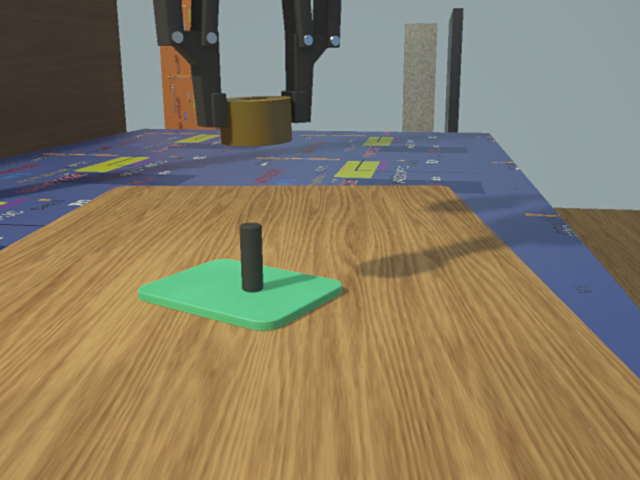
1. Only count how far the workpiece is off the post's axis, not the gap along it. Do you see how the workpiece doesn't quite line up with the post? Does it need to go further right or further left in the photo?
It needs to go further left.

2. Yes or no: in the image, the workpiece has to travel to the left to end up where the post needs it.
Yes

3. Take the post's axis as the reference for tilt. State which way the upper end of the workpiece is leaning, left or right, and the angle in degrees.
Left, 2 degrees

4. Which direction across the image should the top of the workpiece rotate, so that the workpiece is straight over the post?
Right

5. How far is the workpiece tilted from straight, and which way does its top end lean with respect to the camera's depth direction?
2 degrees, top end toward the camera

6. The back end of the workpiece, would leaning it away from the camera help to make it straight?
Yes
